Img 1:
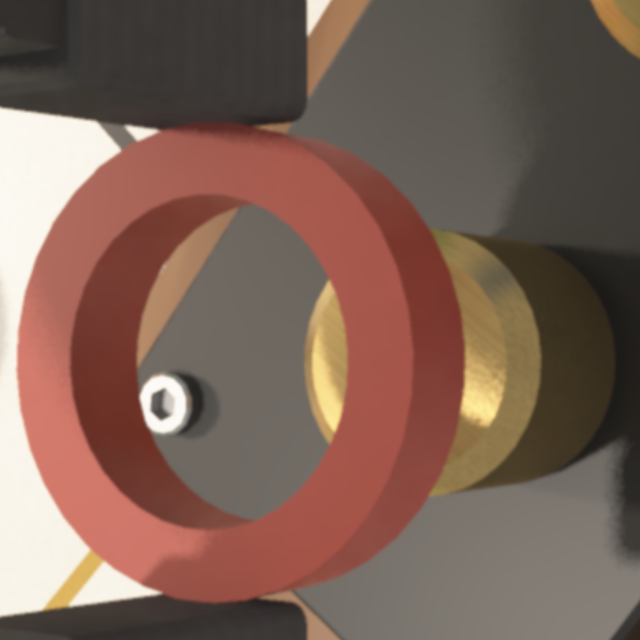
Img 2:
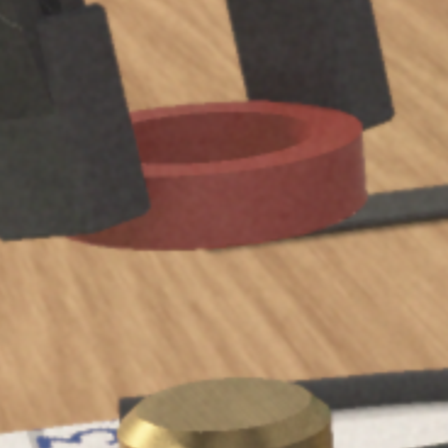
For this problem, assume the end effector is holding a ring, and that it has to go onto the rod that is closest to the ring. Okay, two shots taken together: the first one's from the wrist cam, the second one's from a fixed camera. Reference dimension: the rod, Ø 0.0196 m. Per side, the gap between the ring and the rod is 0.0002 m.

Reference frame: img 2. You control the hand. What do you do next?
It's lined up and straight, so guide it straight on.
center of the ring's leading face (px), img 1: [265, 362]
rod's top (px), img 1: [406, 362]
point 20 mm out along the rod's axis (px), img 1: [251, 362]
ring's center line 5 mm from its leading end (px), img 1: [219, 362]
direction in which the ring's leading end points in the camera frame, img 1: [0.44, 0.00, 0.90]
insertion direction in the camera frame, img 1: [0.44, 0.00, 0.90]
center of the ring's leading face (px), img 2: [208, 209]
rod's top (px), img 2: [223, 403]
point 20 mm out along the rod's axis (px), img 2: [206, 193]
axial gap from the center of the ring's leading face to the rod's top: 18 mm
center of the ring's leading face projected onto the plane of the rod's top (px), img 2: [224, 403]
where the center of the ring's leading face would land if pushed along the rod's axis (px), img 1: [407, 361]
